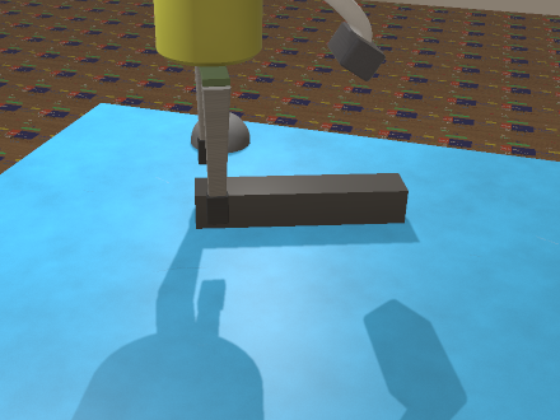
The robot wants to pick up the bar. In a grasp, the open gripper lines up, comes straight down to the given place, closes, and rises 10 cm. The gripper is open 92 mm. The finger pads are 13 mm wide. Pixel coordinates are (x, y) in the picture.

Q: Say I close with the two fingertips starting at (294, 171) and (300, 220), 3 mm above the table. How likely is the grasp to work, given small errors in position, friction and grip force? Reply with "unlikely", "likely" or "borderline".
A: unlikely
